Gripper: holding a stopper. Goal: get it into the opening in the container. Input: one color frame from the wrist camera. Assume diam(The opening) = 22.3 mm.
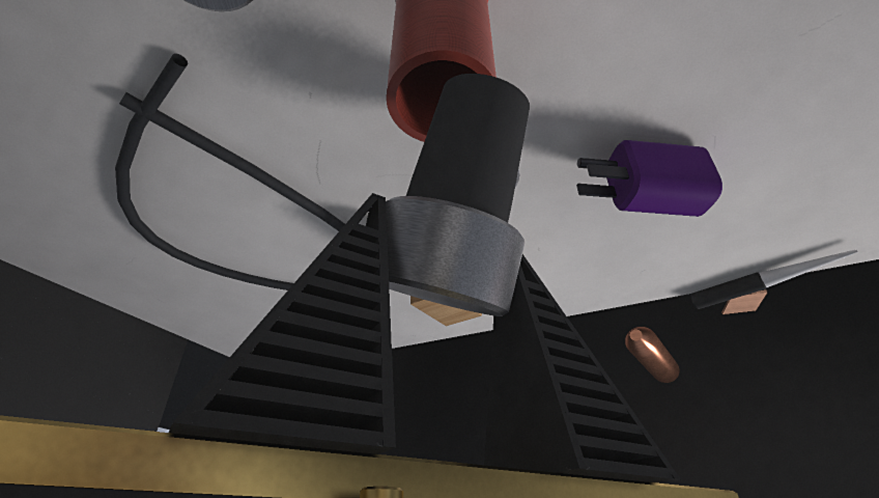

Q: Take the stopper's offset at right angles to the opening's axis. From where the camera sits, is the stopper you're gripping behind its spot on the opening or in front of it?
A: In front
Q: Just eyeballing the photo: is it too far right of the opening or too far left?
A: It's too far right.
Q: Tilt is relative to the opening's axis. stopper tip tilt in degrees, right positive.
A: 17
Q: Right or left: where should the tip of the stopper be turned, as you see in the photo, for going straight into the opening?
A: left
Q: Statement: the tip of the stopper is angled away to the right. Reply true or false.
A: true
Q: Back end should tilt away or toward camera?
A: toward
